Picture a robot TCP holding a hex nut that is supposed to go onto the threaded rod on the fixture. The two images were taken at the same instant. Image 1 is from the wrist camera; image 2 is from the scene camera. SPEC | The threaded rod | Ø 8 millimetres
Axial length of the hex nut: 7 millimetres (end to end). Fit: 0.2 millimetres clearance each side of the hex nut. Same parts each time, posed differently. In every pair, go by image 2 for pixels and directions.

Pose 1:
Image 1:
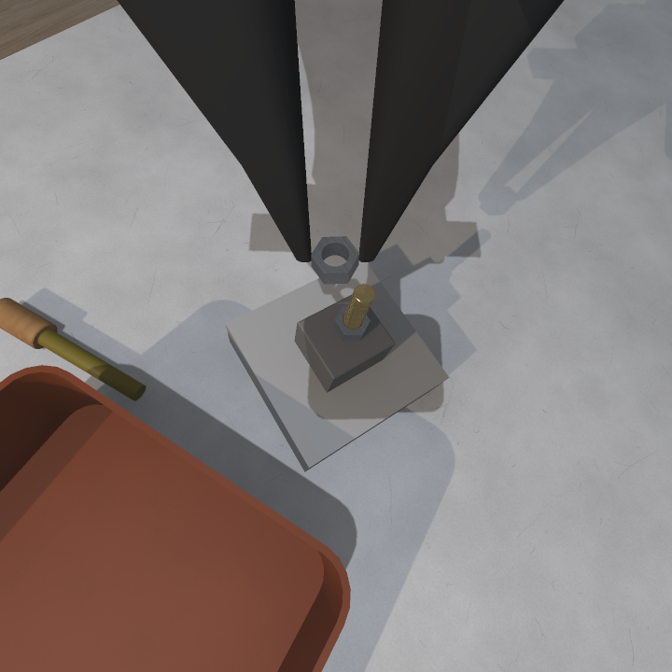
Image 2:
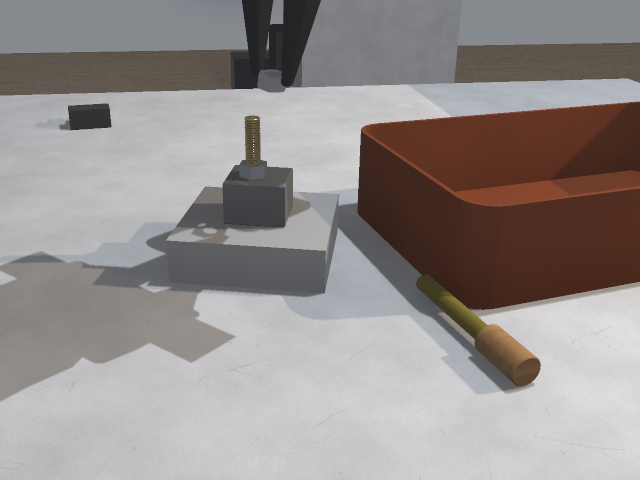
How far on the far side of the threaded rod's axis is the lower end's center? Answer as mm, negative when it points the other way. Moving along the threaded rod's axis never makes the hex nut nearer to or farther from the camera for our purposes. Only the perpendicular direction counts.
-8.7

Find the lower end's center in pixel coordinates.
(272, 87)

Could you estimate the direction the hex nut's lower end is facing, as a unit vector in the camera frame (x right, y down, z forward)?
[-0.12, 0.86, 0.49]

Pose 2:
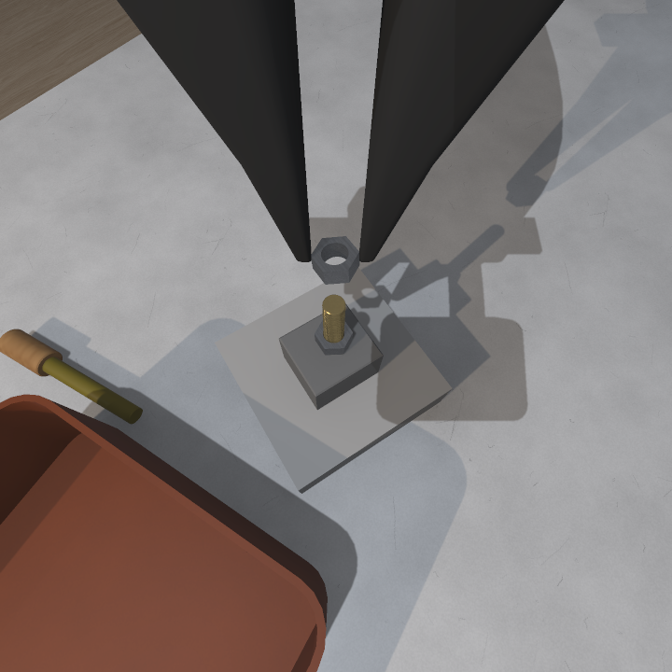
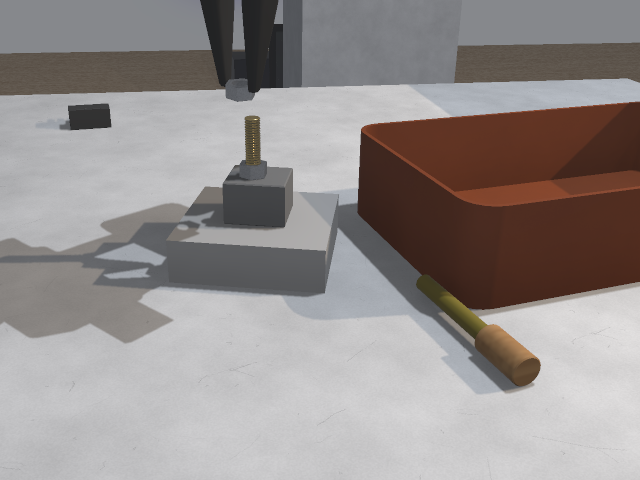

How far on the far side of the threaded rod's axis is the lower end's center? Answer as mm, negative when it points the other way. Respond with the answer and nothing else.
-4.6

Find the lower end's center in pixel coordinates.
(240, 96)

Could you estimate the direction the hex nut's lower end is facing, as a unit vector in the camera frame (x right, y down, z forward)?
[-0.04, 0.86, 0.51]

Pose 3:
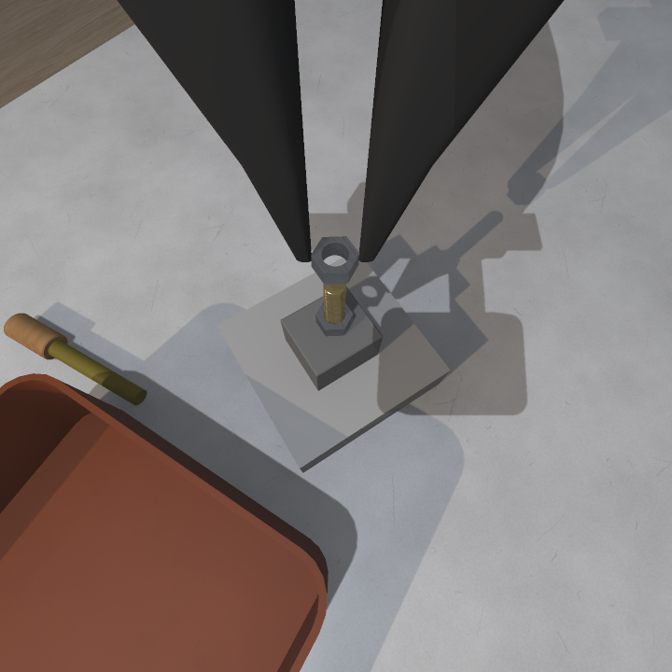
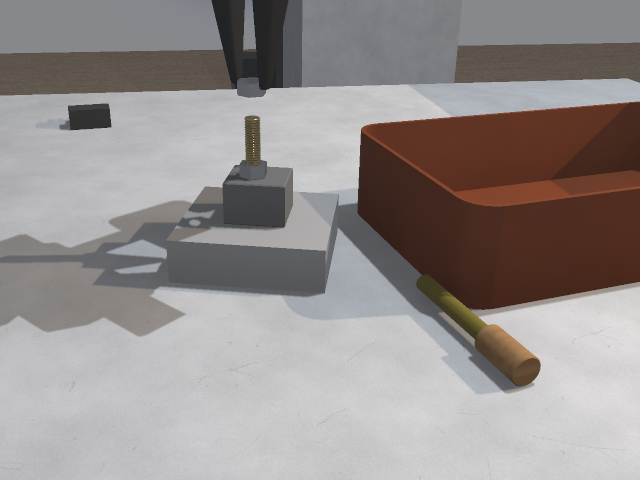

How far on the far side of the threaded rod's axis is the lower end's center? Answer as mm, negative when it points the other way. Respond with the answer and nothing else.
0.0

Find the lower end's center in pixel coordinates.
(251, 94)

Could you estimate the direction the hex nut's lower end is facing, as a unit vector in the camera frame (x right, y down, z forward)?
[-0.02, 0.91, 0.41]

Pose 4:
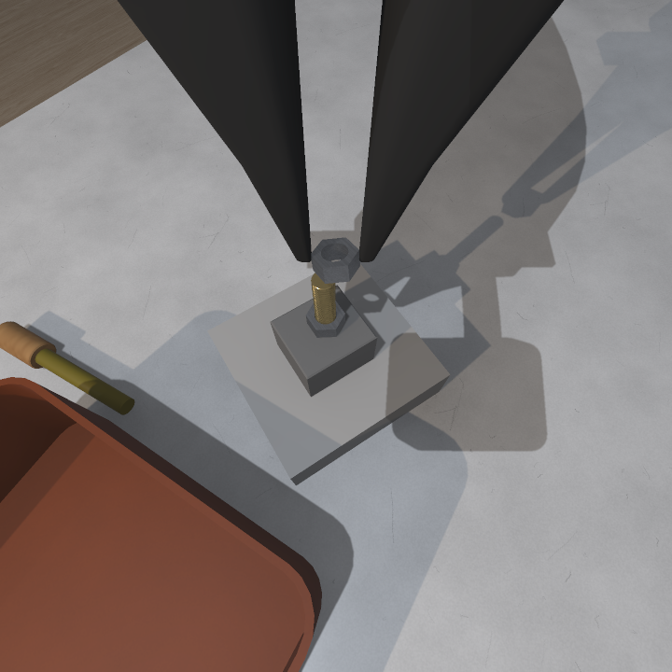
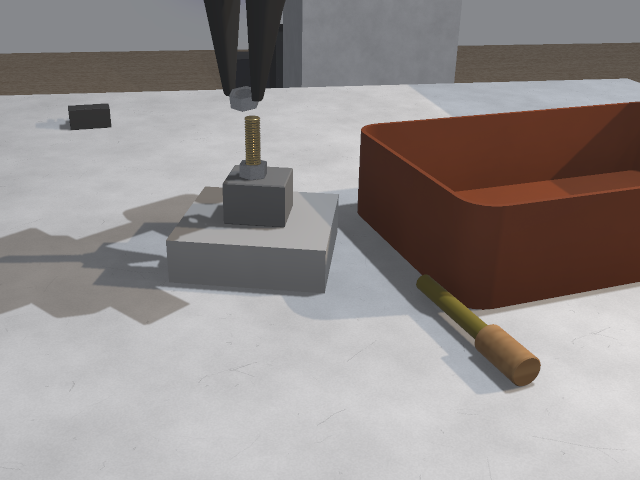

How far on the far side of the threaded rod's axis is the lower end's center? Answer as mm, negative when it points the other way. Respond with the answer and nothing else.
2.9

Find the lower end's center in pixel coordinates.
(245, 105)

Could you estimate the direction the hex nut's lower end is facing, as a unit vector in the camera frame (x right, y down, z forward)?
[0.06, 0.80, 0.60]

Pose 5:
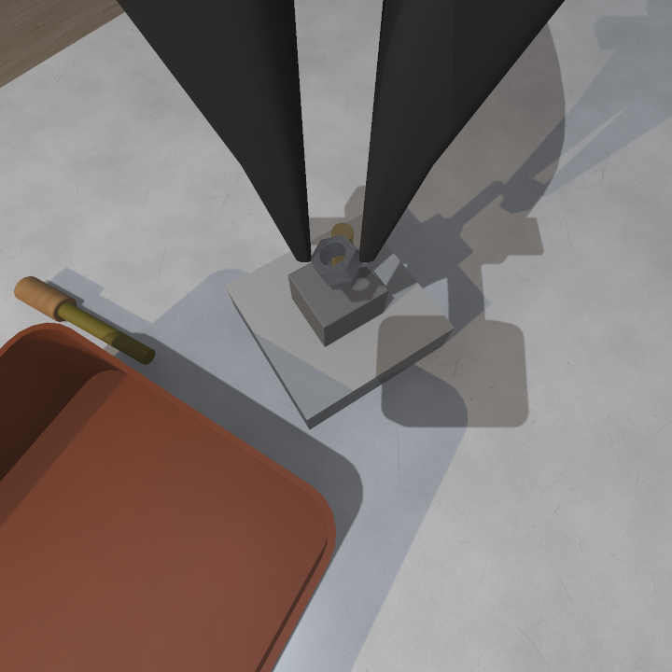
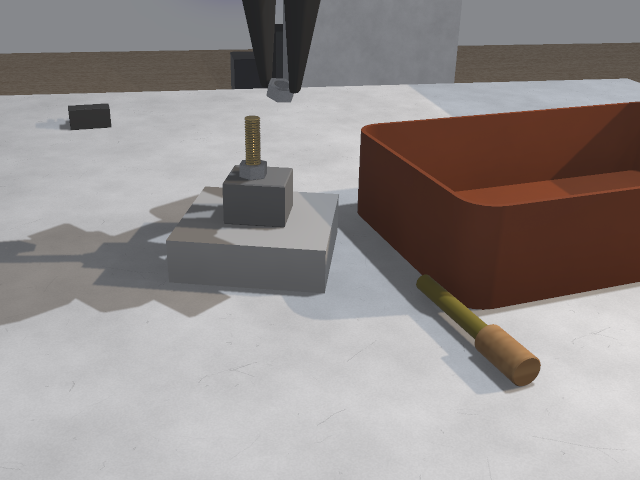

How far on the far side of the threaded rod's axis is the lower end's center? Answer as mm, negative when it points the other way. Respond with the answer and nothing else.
12.9

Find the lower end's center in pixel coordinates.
(279, 96)

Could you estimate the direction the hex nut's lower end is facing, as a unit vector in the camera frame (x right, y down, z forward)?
[-0.22, 0.77, 0.60]

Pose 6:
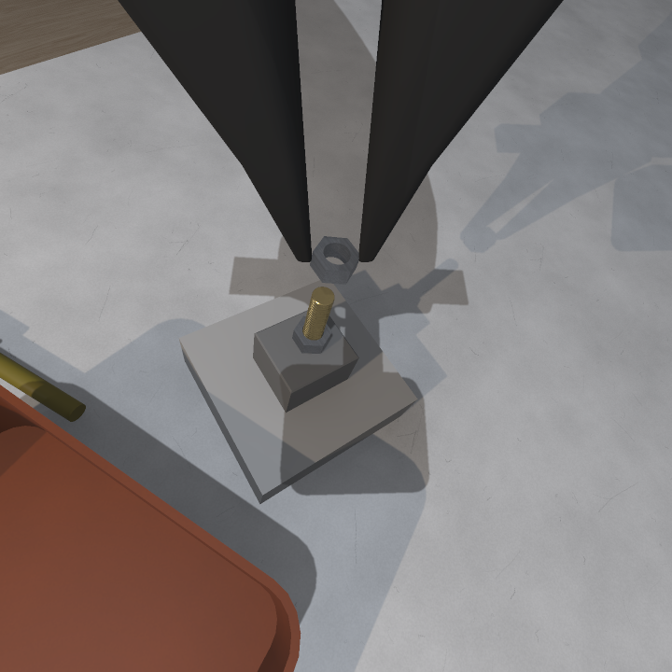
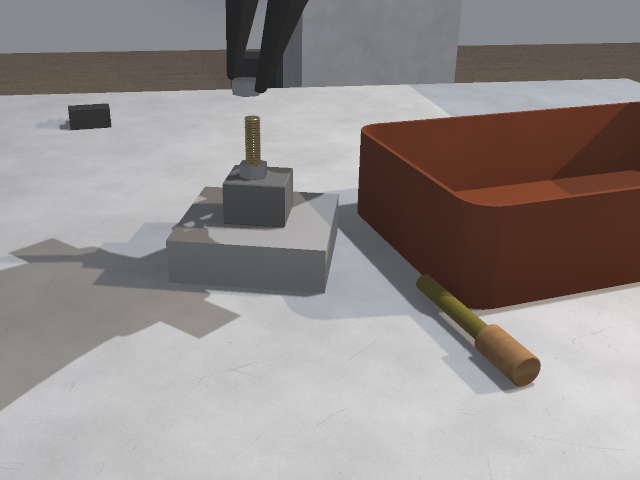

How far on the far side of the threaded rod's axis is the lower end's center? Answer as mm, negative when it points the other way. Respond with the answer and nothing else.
-1.2

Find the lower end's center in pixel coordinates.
(246, 93)

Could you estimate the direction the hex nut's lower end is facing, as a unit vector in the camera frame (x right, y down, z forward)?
[-0.02, 0.91, 0.40]
